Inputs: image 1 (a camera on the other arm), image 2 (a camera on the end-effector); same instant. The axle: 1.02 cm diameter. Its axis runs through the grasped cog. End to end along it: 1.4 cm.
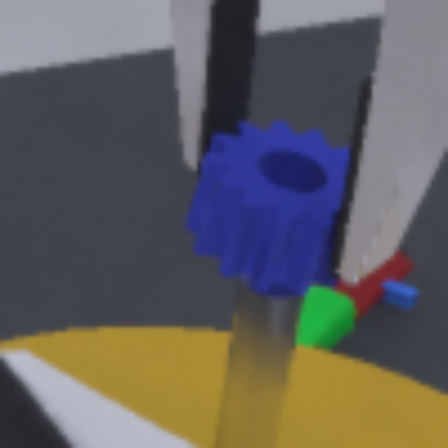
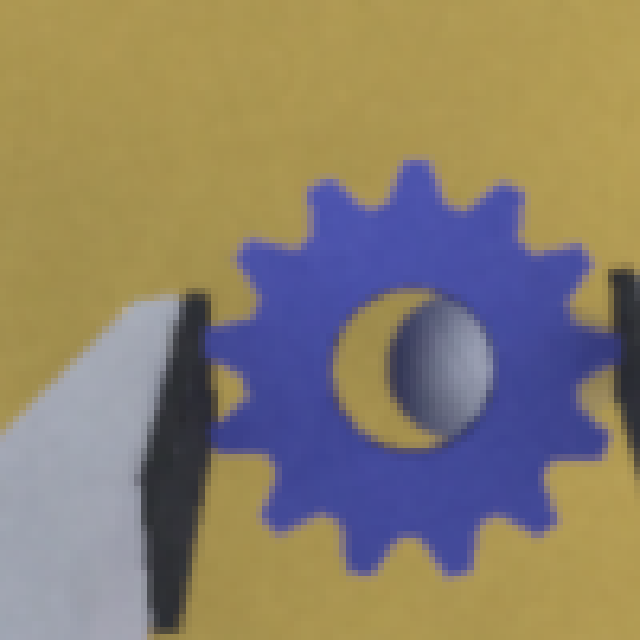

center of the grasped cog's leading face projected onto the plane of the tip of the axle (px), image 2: (428, 368)
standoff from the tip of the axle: 6.1 mm
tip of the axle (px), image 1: (273, 279)
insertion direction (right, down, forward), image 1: [-0.01, 0.84, 0.54]
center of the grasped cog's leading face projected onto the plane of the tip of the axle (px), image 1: (262, 274)
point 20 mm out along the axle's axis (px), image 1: (292, 166)
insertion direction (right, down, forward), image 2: [0.10, 0.05, 0.99]

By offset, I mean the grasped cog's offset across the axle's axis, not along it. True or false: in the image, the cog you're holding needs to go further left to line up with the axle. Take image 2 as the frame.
False

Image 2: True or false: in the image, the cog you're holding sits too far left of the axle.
True
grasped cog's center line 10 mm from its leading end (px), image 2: (412, 369)
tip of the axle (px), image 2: (459, 366)
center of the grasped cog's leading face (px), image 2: (412, 368)
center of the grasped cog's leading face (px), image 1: (268, 240)
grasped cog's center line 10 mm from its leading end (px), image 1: (286, 189)
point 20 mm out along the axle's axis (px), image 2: (407, 367)

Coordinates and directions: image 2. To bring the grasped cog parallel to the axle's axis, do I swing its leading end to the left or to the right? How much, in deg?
right, 10°

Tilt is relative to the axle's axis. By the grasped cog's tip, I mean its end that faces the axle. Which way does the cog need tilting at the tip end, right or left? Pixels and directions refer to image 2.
Right
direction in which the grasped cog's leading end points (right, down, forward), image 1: [-0.11, 0.75, 0.65]

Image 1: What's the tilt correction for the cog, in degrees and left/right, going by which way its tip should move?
8° right

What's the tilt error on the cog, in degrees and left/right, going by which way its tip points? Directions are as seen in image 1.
8° left

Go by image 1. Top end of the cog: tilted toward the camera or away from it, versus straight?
Toward

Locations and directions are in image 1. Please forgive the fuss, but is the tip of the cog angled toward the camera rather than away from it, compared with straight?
No
